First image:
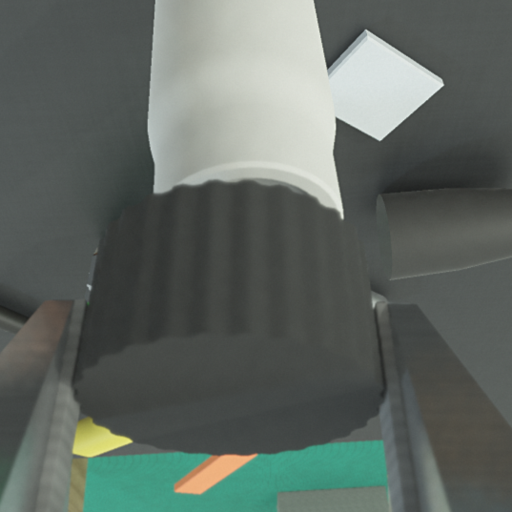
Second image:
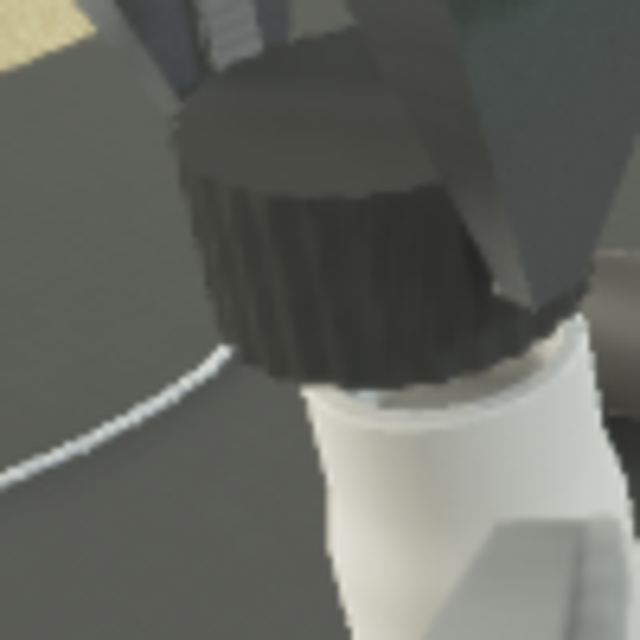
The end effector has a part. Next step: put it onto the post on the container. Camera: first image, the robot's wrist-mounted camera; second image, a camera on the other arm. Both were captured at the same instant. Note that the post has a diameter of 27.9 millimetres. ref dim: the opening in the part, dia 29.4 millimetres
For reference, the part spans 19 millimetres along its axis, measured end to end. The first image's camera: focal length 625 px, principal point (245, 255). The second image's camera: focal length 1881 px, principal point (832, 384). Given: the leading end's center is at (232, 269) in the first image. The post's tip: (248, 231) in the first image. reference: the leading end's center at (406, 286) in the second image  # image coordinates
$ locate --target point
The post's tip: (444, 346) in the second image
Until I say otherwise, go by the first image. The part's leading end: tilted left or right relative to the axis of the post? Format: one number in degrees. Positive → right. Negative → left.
3.0
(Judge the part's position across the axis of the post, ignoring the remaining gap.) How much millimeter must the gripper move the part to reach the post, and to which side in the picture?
2.5 mm to the right
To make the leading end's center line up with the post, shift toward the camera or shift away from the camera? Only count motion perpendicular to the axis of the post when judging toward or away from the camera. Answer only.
away
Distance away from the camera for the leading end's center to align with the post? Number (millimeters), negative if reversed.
4.9
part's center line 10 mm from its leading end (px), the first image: (230, 337)
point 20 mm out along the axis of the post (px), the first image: (256, 354)
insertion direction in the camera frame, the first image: [-0.05, -0.81, 0.58]
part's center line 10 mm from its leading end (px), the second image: (389, 191)
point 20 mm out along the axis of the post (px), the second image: (406, 162)
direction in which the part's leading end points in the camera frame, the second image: [0.03, 0.82, 0.57]
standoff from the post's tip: 10.0 mm
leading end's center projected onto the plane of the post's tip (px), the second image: (426, 376)
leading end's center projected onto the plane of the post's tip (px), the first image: (229, 210)
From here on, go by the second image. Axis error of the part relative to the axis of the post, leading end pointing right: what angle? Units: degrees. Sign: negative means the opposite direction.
-1.7
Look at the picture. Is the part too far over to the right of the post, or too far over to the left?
left
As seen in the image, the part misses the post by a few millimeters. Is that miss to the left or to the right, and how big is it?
To the left, 2.3 mm
